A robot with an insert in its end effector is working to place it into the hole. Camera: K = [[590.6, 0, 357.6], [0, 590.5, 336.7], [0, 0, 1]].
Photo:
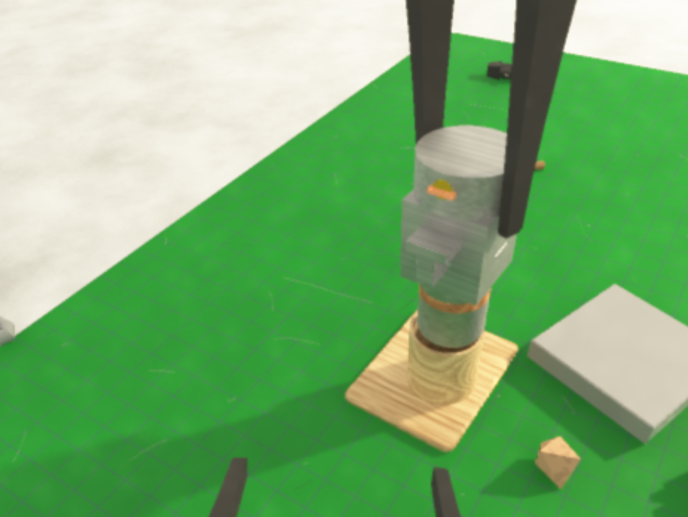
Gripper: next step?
Shift the insert 0.0011 m to the left and 0.0016 m further from the camera. Then slide it straight in.
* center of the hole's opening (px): (446, 328)
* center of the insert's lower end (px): (450, 325)
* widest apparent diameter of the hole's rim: 69 px
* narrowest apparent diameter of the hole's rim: 48 px
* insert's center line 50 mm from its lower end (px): (463, 205)
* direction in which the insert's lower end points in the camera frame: [0.03, 0.71, 0.70]
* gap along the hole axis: 0.0034 m
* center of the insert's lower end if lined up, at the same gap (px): (447, 321)
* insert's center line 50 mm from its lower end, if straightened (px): (464, 207)
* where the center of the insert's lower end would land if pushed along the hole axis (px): (449, 331)
